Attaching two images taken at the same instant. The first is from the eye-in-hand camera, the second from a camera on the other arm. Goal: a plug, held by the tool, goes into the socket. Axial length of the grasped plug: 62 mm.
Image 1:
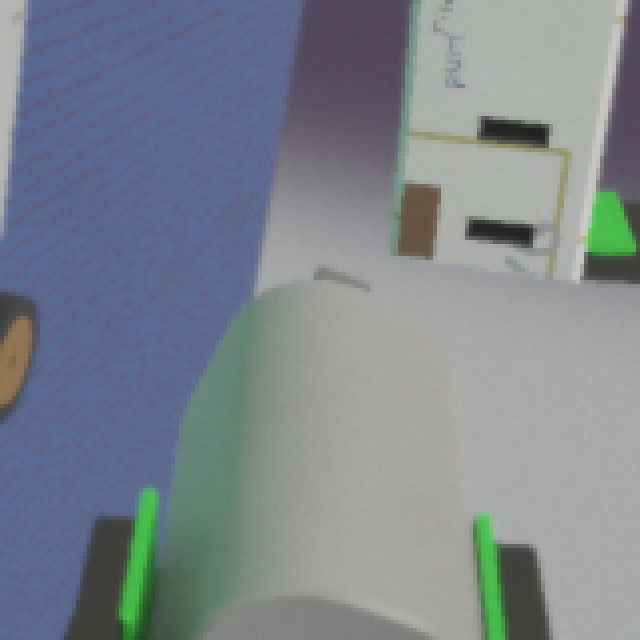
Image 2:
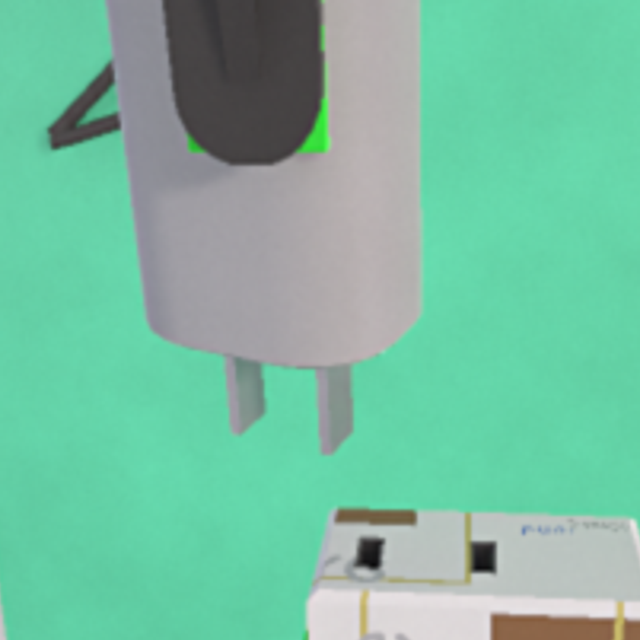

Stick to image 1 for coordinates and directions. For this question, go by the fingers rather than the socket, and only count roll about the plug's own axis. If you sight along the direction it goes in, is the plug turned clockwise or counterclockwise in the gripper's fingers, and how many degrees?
Clockwise, 21 degrees
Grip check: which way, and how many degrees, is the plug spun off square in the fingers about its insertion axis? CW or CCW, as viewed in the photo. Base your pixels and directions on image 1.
CW 21°
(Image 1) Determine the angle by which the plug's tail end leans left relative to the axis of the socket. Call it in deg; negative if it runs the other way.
-8
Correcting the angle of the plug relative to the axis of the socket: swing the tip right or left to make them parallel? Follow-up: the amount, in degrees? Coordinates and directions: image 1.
Right, 8°
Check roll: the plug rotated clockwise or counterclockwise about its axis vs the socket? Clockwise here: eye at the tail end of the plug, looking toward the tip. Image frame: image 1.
Clockwise
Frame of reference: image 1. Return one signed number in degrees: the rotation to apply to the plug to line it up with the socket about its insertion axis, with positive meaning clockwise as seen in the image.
-21
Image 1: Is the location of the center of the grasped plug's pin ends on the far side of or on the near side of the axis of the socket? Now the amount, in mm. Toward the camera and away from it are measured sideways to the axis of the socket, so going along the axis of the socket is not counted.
Far side, 19.5 mm
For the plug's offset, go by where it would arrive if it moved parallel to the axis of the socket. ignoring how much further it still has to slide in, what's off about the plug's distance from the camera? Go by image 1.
it's too far
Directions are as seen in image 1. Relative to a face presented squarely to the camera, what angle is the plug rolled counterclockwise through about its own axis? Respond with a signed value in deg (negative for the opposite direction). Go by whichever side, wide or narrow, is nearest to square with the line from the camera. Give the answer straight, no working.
-23
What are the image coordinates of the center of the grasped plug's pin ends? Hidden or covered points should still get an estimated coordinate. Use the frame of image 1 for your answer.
(318, 319)
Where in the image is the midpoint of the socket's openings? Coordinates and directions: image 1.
(506, 183)
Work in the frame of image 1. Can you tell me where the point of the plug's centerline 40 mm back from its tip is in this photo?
(310, 557)
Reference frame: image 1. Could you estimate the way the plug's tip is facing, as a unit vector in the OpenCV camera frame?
[0.07, -0.50, 0.86]
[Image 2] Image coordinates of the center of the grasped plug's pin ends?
(292, 435)
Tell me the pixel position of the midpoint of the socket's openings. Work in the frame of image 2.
(426, 554)
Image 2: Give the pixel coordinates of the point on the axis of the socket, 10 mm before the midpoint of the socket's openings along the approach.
(428, 472)
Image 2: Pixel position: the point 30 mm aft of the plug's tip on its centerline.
(277, 207)
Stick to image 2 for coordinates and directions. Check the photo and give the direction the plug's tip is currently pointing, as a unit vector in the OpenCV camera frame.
[0.02, 0.87, 0.49]
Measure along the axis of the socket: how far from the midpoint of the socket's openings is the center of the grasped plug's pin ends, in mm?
6.1 mm
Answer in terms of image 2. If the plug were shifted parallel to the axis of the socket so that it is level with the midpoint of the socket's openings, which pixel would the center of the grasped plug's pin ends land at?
(293, 479)
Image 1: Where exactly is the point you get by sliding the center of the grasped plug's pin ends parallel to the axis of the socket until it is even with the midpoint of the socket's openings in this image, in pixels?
(327, 292)
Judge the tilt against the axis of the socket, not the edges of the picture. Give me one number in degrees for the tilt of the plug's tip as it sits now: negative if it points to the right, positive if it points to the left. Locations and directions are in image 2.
-2°
